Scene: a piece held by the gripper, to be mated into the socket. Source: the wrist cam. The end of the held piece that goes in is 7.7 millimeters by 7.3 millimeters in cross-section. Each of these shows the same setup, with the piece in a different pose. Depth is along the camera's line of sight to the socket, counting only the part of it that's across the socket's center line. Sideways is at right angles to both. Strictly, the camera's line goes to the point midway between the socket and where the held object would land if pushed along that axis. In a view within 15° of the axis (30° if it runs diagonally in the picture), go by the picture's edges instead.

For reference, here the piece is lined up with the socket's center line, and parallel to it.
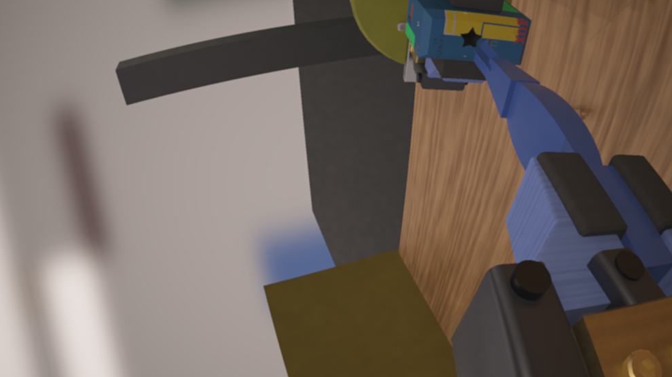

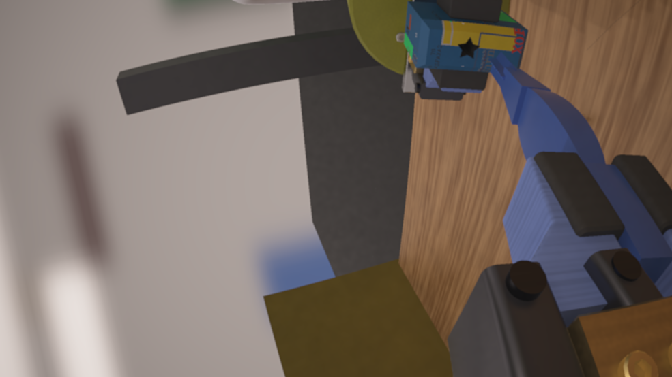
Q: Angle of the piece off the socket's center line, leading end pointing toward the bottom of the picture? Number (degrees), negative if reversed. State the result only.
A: 1
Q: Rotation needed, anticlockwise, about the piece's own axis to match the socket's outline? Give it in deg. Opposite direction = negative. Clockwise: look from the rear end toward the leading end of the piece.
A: 0
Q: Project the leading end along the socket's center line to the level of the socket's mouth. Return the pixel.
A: [486, 49]
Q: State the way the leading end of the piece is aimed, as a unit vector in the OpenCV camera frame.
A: [0.06, -0.62, 0.78]

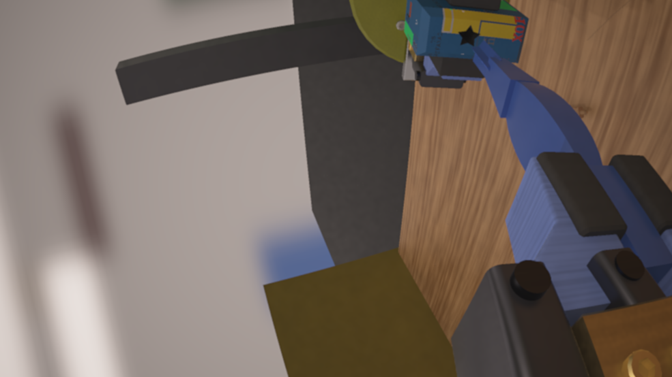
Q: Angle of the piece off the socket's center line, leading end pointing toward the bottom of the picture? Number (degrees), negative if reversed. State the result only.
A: 0
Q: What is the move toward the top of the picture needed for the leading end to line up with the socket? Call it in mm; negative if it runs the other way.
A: 0.0
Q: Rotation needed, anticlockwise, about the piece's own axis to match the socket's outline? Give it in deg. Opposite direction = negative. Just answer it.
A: 0
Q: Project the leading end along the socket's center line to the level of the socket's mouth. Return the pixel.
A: [468, 36]
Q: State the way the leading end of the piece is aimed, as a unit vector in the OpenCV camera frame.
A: [-0.03, -0.67, 0.75]

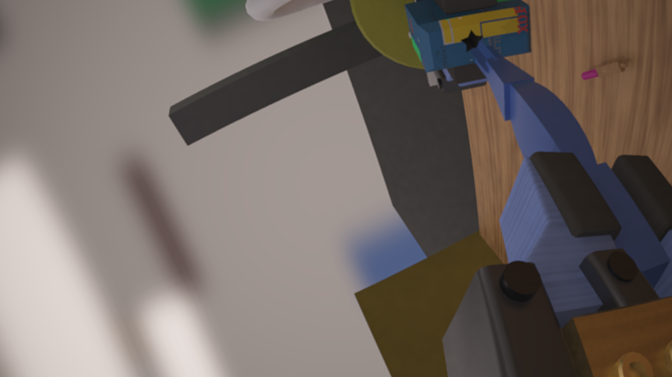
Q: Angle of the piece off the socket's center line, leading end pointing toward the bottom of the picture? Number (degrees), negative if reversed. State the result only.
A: 0
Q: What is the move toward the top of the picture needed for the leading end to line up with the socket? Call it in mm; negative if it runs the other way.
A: -0.1
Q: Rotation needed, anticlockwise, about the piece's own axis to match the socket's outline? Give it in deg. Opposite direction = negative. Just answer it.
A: 0
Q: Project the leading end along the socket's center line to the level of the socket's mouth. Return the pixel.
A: [472, 41]
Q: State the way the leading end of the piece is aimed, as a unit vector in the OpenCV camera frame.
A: [-0.03, -0.67, 0.74]

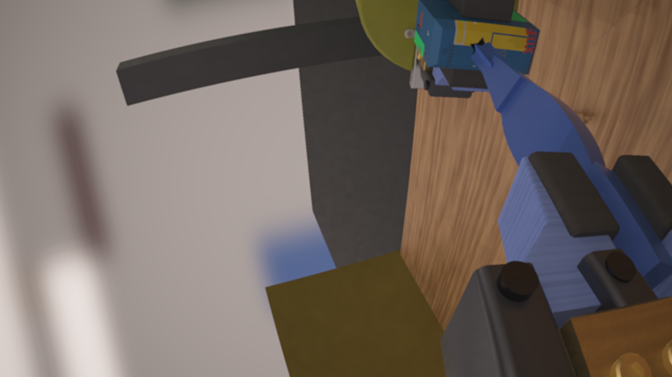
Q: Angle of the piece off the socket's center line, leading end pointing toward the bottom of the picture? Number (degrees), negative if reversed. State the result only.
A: 0
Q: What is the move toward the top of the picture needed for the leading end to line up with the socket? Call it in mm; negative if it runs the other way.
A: -2.8
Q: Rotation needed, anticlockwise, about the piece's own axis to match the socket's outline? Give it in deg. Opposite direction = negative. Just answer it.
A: 22
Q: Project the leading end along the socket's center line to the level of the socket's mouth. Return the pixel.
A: [472, 40]
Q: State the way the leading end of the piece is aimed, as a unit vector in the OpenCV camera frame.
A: [-0.02, -0.67, 0.75]

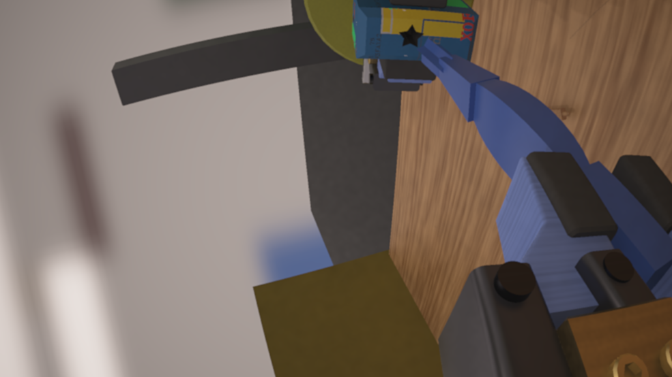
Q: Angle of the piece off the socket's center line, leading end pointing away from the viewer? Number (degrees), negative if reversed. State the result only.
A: -8
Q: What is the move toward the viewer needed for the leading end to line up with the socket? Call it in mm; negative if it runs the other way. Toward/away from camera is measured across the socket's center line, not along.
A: 1.8
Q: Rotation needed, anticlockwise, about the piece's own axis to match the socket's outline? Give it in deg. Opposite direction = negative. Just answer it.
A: -9
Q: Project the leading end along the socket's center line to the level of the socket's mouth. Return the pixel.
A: [420, 37]
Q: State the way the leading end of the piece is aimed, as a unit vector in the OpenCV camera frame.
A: [-0.27, -0.64, 0.72]

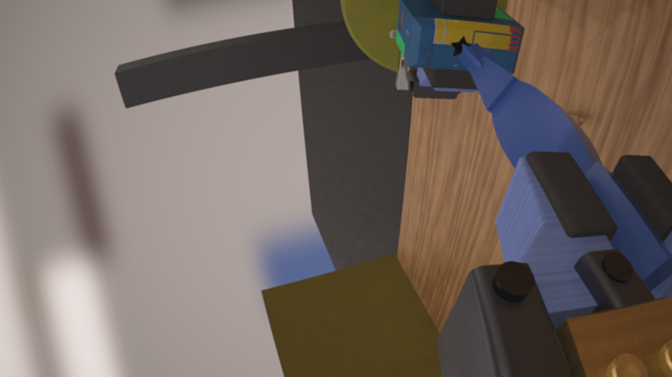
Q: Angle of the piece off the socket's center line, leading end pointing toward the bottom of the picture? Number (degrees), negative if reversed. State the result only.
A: 0
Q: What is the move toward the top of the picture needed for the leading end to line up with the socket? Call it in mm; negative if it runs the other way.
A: -1.3
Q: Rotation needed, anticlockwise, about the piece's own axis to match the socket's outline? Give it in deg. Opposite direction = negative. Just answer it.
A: 29
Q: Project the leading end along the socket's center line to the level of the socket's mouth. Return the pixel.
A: [461, 43]
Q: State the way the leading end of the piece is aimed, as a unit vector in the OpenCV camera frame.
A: [-0.08, -0.66, 0.75]

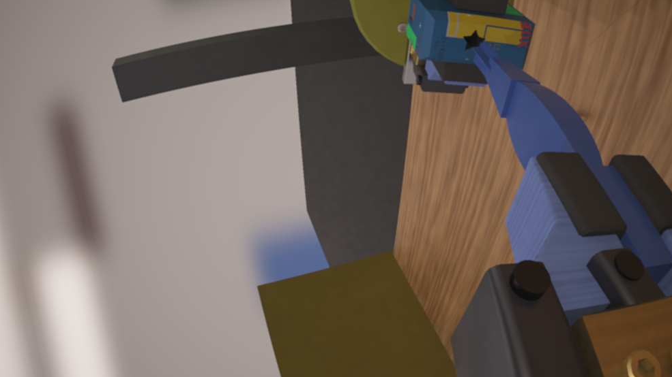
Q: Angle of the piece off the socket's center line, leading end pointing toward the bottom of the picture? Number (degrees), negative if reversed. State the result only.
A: 0
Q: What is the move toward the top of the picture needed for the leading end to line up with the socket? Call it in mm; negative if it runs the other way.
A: 0.1
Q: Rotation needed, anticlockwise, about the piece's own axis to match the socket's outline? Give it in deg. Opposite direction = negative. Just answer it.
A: 0
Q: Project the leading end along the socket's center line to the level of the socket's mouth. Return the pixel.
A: [473, 41]
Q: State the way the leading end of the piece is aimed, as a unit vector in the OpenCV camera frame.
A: [-0.02, -0.67, 0.75]
